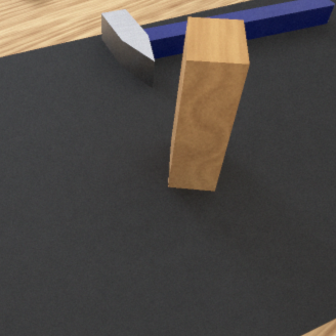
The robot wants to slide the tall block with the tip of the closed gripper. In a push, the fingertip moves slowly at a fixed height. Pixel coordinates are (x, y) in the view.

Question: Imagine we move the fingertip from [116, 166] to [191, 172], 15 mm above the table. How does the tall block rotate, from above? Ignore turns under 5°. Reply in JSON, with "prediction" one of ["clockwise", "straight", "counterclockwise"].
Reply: {"prediction": "counterclockwise"}

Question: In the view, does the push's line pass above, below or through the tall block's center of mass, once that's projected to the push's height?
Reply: Below it
